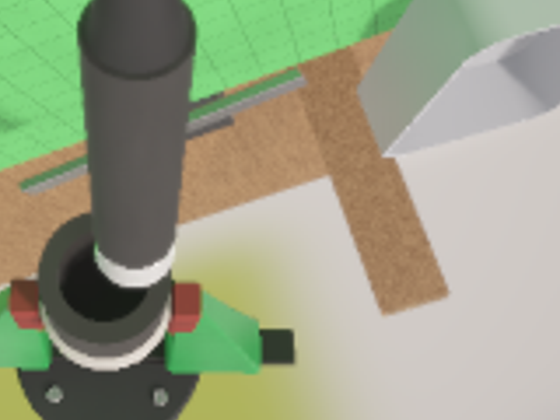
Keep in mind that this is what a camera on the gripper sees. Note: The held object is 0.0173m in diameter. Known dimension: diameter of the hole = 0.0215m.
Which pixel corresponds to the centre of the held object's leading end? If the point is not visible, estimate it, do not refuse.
(134, 250)
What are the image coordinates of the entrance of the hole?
(104, 274)
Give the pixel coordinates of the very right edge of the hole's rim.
(150, 274)
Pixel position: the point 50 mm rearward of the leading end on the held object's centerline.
(135, 141)
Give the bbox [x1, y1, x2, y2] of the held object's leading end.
[99, 218, 169, 284]
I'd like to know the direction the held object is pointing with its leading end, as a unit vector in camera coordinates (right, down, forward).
[0.02, 0.55, 0.83]
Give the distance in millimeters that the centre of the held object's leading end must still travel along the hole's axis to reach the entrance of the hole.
Can't tell exactly from nearly end-on: roughly 9 to 32 mm. A look from the side would settle it.
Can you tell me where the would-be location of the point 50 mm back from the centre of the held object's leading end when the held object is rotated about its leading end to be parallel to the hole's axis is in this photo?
(138, 177)
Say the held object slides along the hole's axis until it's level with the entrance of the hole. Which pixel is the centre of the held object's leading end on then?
(133, 267)
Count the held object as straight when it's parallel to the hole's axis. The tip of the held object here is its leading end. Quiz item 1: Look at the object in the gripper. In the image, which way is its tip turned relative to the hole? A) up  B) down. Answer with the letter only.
B
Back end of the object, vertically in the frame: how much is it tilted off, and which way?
8°, up
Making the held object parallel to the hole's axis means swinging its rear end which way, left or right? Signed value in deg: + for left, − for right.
-1
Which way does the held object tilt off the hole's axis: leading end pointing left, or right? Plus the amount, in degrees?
right, 1 degree
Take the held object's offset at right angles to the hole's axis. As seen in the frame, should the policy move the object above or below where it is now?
Below
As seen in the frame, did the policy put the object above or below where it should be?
Above
